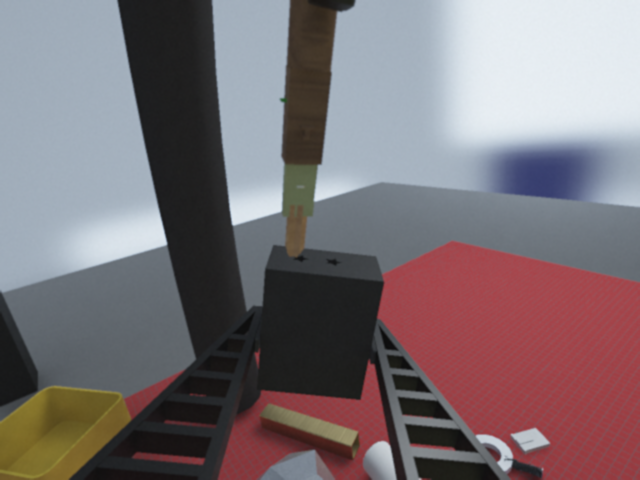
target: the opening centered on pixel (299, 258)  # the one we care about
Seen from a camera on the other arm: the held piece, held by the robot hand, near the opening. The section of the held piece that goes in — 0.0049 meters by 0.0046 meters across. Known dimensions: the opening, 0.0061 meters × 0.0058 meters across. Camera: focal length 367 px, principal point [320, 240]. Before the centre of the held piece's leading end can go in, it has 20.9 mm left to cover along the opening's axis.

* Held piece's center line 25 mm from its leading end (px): [301, 157]
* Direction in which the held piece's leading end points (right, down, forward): [-0.10, 0.86, 0.51]
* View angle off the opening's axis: 65°
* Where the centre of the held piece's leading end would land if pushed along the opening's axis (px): [286, 324]
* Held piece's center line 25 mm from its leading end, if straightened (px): [303, 153]

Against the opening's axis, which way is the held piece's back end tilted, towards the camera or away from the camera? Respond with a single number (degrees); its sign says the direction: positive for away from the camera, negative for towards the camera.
-9

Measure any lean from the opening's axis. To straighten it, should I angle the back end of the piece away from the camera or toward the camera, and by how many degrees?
Away from the camera, 9 degrees

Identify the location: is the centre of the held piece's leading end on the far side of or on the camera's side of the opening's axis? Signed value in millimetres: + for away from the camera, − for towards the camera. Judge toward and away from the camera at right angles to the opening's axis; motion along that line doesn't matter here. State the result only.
-43.6

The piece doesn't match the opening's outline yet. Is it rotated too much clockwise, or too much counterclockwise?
It's rotated too much counterclockwise.

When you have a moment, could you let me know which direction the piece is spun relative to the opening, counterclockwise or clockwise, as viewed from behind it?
Counterclockwise
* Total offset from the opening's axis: 43.7 mm
